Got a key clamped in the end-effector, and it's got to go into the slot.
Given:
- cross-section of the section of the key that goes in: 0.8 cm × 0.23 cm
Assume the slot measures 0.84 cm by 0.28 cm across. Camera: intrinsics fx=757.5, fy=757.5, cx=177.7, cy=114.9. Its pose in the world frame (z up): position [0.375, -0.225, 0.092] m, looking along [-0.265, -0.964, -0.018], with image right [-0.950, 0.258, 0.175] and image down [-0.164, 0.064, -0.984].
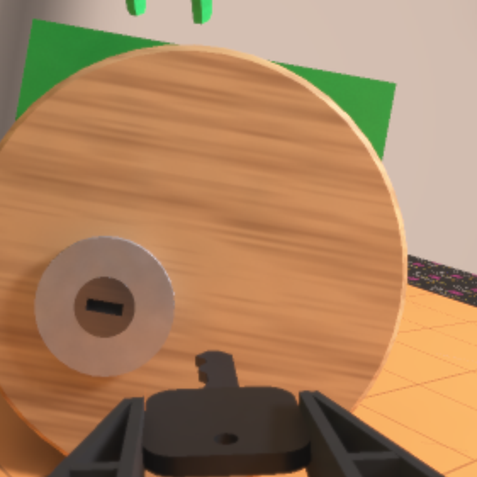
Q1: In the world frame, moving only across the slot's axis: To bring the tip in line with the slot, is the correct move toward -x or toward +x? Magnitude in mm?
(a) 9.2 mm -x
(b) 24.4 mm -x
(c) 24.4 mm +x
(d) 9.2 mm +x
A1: c
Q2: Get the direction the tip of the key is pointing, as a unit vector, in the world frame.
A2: [-0.26, -0.97, 0.00]
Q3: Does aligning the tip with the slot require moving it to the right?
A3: no
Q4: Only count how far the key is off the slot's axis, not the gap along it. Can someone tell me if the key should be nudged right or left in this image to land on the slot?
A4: It should be nudged left.
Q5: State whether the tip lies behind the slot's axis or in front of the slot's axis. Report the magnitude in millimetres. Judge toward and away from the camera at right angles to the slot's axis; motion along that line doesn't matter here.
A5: 6.1 mm behind
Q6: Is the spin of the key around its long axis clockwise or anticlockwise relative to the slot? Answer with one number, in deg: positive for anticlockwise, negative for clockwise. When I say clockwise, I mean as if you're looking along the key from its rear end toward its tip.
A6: 12
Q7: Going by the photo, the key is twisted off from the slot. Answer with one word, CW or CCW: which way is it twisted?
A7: CCW
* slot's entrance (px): [104, 307]
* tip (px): [212, 355]
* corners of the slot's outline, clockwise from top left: [87, 298], [123, 304], [121, 316], [85, 310]
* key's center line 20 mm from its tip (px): [218, 391]
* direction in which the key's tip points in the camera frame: [0.00, -0.02, 1.00]
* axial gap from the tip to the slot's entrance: 9.5 mm
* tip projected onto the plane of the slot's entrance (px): [210, 341]
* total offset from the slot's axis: 25.5 mm
